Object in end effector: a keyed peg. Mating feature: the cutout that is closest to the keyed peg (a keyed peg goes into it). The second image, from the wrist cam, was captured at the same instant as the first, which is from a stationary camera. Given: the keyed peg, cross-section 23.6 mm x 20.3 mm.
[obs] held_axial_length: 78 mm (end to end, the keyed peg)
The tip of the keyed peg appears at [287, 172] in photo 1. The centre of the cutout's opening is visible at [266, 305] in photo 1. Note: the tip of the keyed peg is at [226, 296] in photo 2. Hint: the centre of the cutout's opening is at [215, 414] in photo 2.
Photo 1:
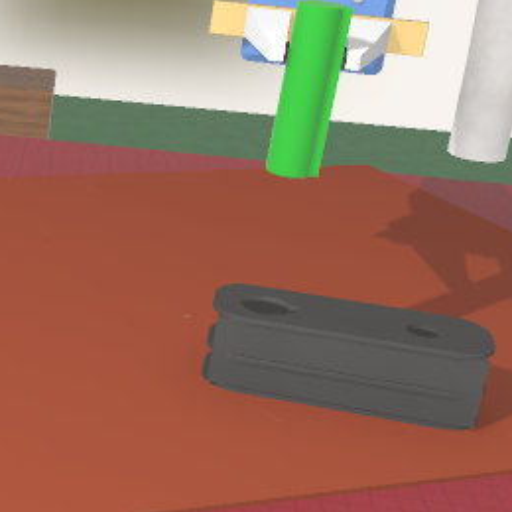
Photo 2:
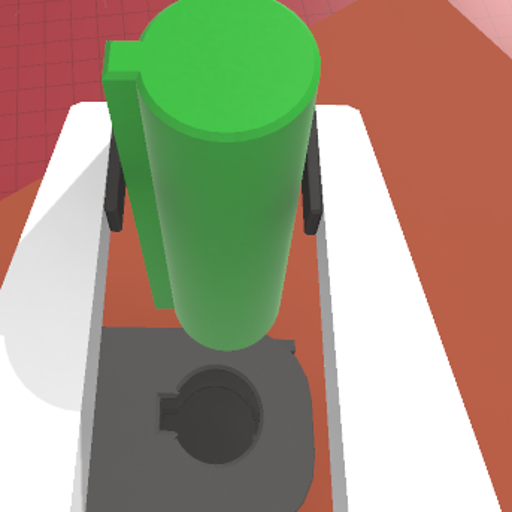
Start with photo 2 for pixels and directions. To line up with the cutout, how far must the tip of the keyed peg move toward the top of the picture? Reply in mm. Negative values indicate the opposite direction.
-8.0
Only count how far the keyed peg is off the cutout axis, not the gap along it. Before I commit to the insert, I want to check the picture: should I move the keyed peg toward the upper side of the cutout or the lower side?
Move it toward the lower side in the picture.
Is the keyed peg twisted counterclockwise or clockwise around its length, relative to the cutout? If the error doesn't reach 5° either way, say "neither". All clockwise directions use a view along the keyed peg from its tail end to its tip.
neither
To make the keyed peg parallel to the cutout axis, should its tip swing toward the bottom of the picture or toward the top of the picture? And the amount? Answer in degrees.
1° up
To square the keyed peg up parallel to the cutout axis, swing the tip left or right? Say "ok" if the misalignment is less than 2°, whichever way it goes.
ok
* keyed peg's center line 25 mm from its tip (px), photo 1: [298, 119]
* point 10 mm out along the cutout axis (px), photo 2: [216, 406]
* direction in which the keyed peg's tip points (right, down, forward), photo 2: [0.02, 0.58, 0.81]
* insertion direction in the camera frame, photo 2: [0.00, 0.57, 0.82]
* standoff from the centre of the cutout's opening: 69.9 mm
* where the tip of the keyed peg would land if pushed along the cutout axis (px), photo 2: [221, 381]
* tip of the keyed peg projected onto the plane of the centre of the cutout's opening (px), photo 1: [262, 310]
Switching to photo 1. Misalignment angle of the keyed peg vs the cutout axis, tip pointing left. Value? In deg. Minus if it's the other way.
1
